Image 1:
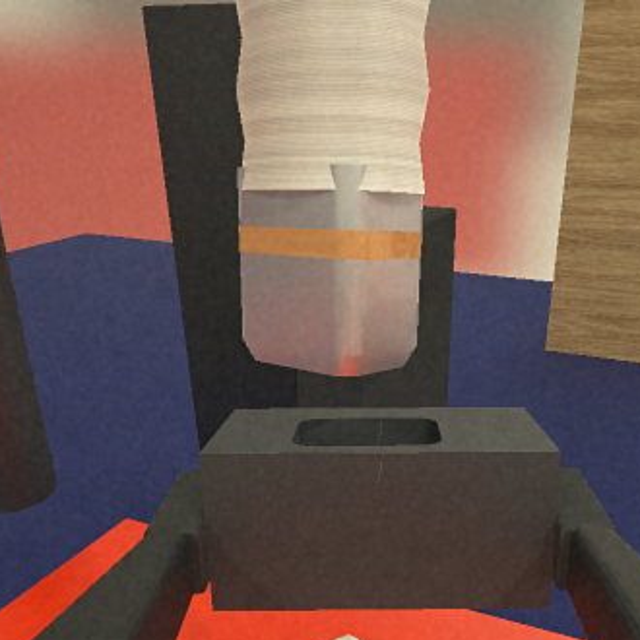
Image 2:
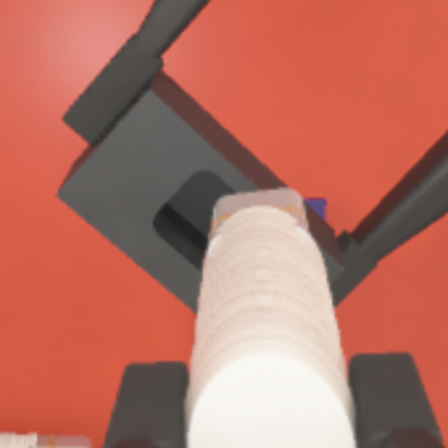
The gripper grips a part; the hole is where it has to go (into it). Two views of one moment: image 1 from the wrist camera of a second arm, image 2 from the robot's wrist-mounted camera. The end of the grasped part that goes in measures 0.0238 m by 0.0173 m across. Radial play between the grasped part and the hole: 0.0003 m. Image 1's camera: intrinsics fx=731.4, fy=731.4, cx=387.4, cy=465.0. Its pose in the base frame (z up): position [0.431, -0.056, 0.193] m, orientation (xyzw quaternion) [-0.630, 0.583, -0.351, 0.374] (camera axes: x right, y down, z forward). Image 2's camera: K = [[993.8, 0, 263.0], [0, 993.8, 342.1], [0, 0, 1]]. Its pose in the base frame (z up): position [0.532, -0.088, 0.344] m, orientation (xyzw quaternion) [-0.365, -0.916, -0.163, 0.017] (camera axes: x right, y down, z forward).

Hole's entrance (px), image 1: (367, 431)
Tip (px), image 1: (329, 361)
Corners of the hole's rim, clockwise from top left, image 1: (300, 418), (435, 417), (444, 445), (289, 446)
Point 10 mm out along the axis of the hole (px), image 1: (366, 372)
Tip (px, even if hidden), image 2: (263, 246)
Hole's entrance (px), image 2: (218, 232)
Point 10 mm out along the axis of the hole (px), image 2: (217, 248)
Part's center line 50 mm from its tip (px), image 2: (267, 348)
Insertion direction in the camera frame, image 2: [-0.03, -0.42, 0.91]
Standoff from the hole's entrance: 13.0 mm
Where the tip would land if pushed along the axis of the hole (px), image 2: (261, 225)
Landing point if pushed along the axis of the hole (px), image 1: (331, 443)

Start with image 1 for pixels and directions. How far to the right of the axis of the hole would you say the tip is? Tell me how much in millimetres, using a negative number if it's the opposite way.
-6.0

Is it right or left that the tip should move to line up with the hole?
Right

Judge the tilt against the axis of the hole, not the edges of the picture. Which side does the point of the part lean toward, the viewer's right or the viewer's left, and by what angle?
The viewer's left, 2°

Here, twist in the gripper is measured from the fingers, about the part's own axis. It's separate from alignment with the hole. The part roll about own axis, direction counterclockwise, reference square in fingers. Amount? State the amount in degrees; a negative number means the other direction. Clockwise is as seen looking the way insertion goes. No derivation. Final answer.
5

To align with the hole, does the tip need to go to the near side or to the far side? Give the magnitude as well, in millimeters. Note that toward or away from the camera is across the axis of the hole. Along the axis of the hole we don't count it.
Far side, 7.1 mm

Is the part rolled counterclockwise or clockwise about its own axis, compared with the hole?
Clockwise

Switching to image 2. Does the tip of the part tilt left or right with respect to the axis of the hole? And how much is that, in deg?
Right, 1°
